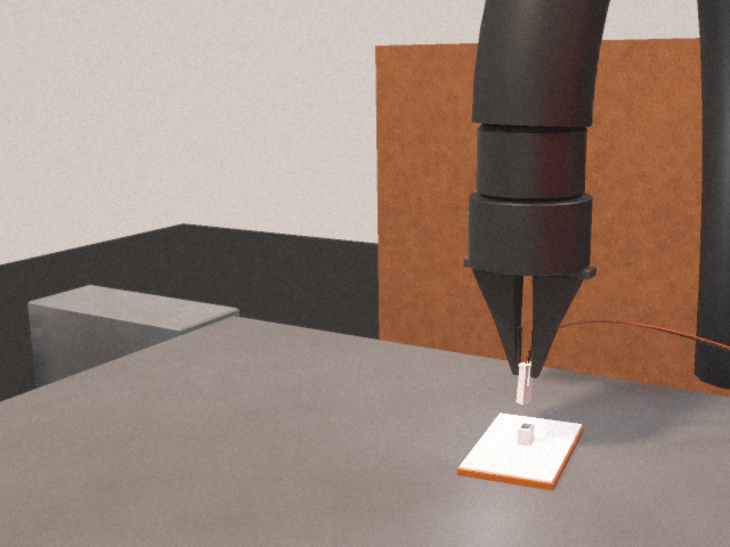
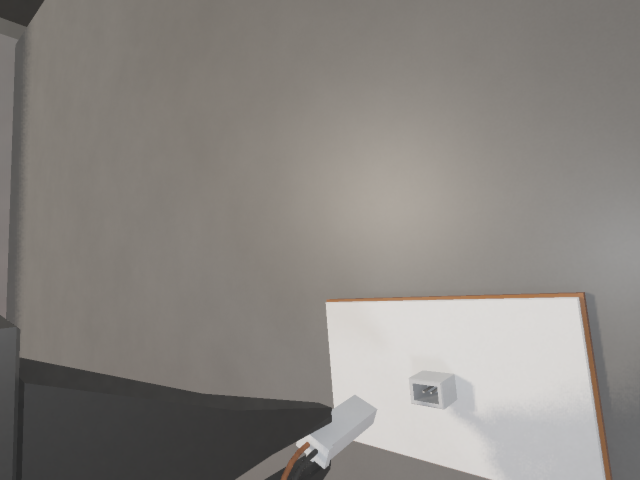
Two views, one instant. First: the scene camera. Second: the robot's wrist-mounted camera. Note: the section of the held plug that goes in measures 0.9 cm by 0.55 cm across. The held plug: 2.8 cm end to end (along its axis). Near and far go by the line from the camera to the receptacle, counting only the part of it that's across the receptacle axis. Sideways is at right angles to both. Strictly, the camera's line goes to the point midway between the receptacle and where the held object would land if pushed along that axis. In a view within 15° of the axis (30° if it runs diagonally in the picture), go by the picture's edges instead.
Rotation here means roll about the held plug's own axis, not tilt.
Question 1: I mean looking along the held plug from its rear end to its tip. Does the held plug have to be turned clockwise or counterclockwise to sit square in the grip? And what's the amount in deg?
17 degrees counterclockwise
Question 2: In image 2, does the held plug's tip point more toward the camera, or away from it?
Away
